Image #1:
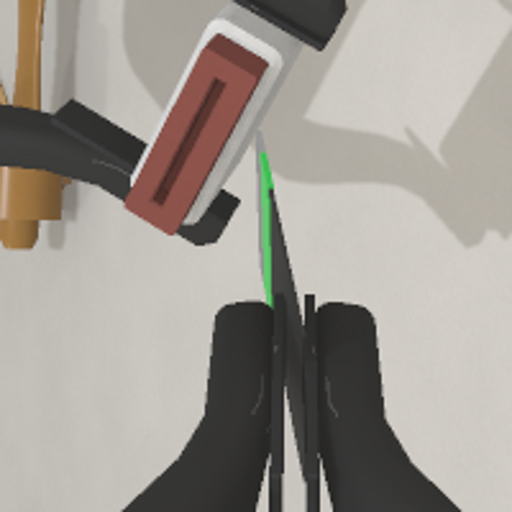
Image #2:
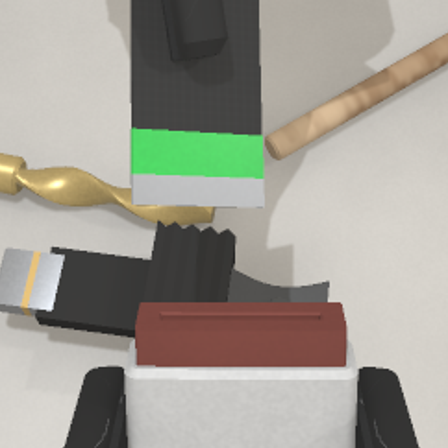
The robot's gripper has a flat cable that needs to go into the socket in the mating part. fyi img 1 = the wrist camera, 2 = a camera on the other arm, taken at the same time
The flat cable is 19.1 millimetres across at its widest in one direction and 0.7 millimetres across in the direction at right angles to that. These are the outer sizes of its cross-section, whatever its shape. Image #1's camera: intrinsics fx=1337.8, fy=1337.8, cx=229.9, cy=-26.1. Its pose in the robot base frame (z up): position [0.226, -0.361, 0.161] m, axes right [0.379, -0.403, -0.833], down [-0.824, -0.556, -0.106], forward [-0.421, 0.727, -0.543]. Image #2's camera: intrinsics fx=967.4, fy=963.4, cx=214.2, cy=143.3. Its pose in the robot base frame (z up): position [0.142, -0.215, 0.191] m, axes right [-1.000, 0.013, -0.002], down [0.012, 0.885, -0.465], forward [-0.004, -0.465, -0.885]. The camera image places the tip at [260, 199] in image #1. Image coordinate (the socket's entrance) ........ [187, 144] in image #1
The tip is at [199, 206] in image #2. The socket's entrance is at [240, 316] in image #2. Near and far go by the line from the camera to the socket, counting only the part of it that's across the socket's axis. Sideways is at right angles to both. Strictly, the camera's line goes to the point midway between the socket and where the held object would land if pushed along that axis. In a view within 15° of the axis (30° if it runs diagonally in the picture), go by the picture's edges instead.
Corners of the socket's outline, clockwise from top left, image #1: [215, 78], [225, 85], [161, 207], [151, 201]
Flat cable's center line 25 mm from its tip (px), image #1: [294, 363]
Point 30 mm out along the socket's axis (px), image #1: [86, 269]
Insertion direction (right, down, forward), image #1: [0.32, -0.31, 0.90]
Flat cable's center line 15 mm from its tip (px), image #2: [198, 96]
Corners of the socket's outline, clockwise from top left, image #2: [161, 313], [319, 313], [320, 318], [161, 318]
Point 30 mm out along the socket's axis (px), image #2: [240, 84]
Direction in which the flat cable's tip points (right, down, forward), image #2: [0.02, 0.99, -0.15]
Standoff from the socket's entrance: 1.0 cm
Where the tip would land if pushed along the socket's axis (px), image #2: [200, 276]
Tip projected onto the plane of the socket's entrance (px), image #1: [285, 159]
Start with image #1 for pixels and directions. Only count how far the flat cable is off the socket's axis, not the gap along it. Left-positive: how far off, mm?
-11 mm
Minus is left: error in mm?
11 mm
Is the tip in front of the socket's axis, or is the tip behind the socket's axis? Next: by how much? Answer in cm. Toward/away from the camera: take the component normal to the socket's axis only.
In front, 0.7 cm
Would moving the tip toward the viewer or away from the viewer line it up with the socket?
Away
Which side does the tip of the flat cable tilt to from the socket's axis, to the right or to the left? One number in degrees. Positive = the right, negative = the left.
-27
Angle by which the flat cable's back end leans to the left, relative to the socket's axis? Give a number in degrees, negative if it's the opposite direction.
-27
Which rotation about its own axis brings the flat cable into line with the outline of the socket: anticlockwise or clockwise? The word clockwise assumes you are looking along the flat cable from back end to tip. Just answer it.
Clockwise
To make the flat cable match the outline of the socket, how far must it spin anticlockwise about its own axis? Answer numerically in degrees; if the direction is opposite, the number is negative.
-26
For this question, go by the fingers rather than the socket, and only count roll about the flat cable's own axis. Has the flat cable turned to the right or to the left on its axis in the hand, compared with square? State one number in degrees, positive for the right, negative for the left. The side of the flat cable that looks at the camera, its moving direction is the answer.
-1
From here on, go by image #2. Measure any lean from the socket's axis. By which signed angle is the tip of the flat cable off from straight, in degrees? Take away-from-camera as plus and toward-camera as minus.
-27°
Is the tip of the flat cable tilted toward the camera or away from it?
toward
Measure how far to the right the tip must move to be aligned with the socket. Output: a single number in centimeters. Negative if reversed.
0.5
